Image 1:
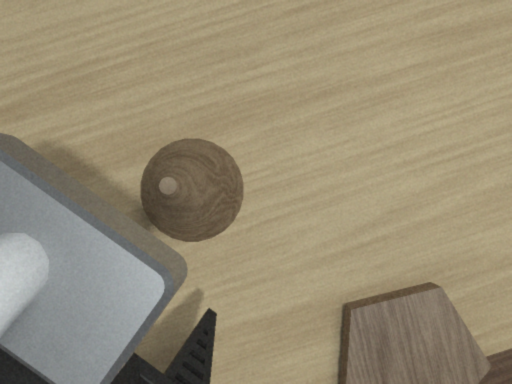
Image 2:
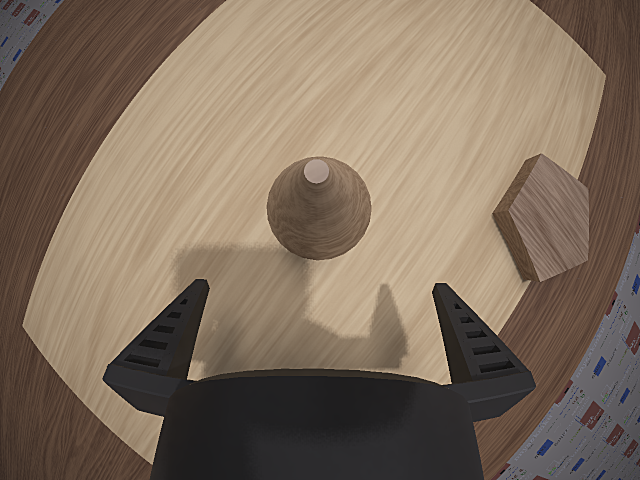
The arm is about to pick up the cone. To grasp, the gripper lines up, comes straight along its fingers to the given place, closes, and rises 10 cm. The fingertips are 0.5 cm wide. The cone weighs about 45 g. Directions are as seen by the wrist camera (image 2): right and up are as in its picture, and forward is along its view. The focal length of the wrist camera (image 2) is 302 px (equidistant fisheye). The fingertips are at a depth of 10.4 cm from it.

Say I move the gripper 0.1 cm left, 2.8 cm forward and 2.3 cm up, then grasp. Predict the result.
It slips out of the fingers as they lift.
